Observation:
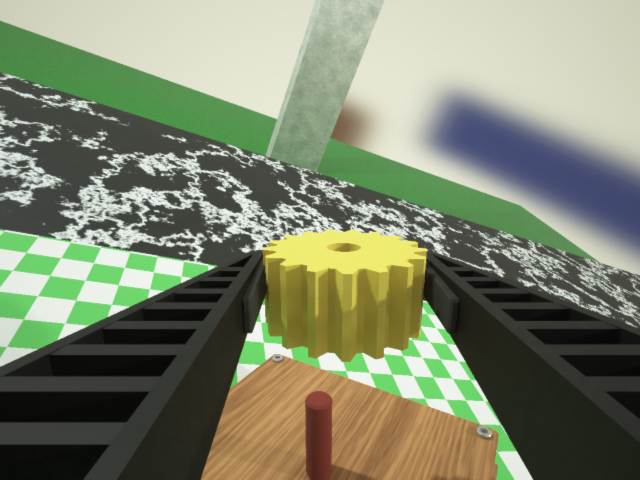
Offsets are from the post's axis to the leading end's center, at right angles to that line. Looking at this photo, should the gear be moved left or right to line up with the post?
It should be moved left.
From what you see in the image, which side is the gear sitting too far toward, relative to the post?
The right
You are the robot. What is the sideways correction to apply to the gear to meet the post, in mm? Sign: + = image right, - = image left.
-7.5 mm
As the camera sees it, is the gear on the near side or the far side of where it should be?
the near side
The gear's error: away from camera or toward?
Toward the camera.
